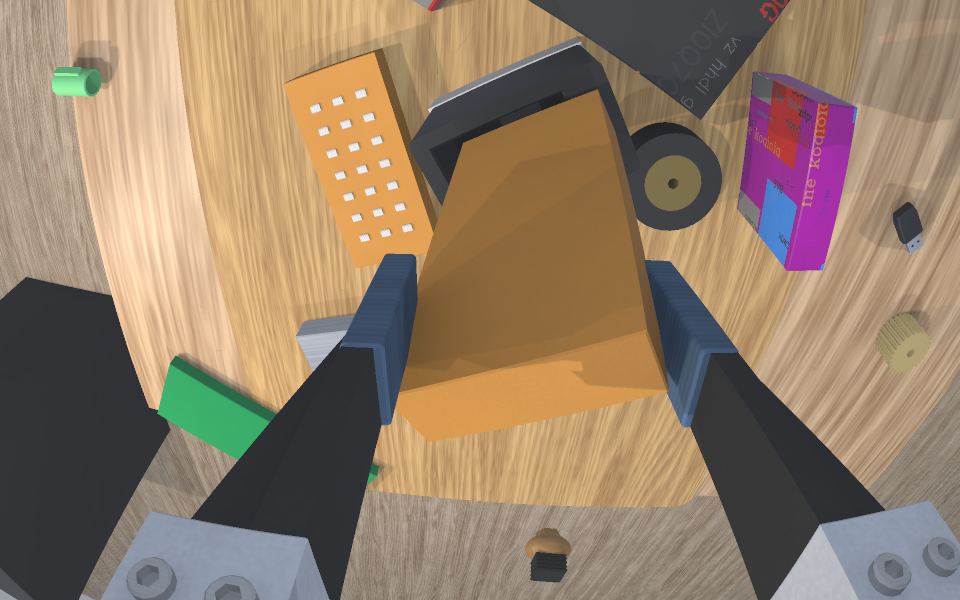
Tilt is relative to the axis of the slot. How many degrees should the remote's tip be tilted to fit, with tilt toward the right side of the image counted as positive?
-3.3°
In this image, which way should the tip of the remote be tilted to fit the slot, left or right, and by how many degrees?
Left, 3.3 degrees
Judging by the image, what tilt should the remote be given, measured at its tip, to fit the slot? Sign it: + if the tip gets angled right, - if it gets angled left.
-3.3°
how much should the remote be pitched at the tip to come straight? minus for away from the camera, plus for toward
-8.3°
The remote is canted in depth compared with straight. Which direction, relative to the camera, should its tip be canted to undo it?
Away from the camera
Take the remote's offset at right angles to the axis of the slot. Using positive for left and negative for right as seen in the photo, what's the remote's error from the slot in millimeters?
-11.0 mm
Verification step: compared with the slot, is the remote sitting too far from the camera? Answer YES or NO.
NO
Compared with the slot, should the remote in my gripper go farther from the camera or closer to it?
It should go farther from the camera.
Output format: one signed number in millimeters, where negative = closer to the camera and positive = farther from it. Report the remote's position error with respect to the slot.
-4.8
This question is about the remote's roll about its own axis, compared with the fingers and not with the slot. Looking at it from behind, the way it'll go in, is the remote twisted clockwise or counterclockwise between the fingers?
counterclockwise
